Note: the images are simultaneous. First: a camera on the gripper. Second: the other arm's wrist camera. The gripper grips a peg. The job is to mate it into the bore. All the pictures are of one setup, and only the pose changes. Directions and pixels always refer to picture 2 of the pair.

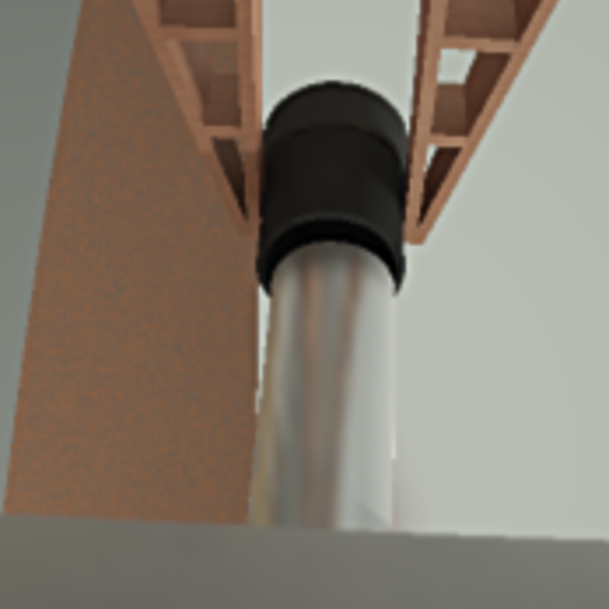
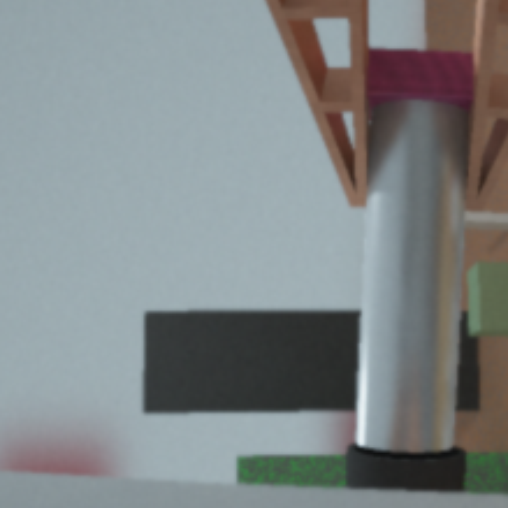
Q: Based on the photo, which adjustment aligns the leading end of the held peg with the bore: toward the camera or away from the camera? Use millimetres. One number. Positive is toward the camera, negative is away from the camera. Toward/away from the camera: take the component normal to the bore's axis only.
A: 3.9
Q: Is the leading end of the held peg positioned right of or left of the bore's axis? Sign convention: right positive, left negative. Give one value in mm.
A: -0.5
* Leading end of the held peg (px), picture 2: (404, 442)
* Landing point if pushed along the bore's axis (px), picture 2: (404, 446)
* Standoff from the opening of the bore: 0.9 mm

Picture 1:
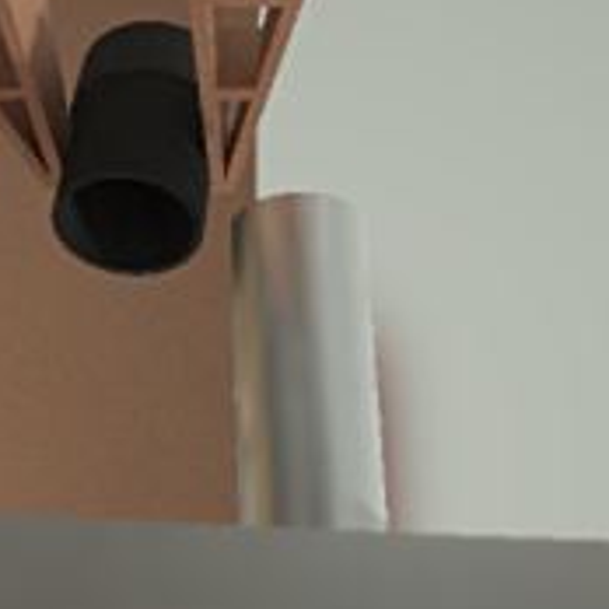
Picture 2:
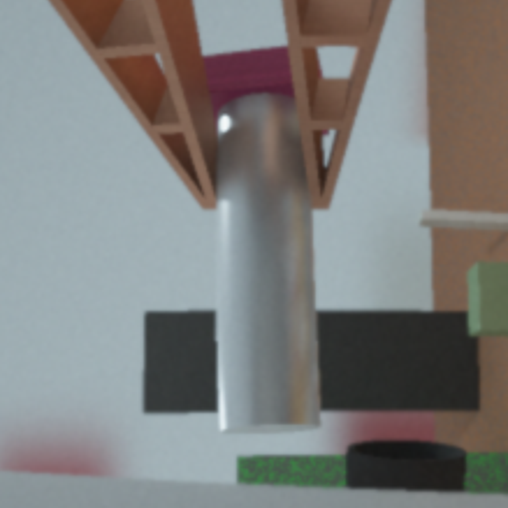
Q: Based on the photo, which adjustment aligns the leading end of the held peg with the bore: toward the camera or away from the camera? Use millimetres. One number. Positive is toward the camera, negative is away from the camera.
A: -3.3
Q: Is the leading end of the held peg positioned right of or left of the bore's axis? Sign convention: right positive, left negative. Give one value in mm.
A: -31.0
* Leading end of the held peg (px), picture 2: (270, 429)
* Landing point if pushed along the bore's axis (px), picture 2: (270, 448)
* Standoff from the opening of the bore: 4.5 mm
